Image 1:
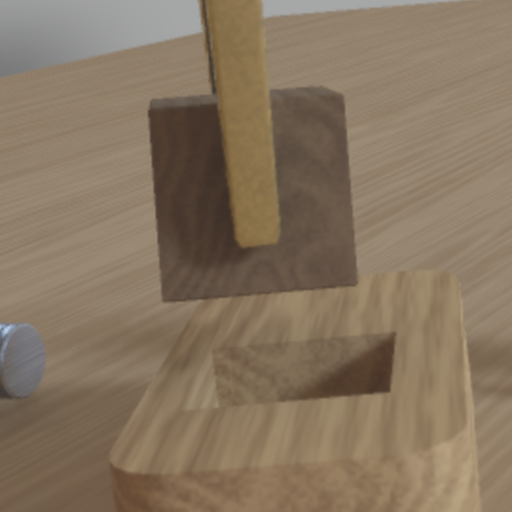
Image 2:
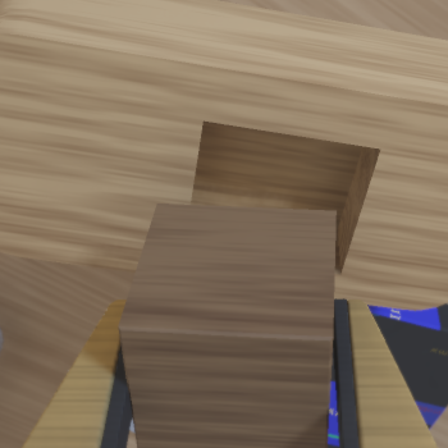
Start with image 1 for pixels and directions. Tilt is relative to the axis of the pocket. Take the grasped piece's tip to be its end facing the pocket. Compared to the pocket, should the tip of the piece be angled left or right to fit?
Right.

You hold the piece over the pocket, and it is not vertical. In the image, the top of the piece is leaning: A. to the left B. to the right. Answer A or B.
B

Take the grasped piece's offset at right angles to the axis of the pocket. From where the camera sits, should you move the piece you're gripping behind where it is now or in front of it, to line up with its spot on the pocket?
In front

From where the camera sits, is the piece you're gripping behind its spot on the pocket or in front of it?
Behind

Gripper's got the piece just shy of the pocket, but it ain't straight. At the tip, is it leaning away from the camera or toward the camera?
Toward

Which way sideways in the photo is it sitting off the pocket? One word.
left

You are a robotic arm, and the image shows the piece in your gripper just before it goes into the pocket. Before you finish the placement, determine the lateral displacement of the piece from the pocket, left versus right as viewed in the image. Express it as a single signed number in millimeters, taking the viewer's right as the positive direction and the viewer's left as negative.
-4.5 mm
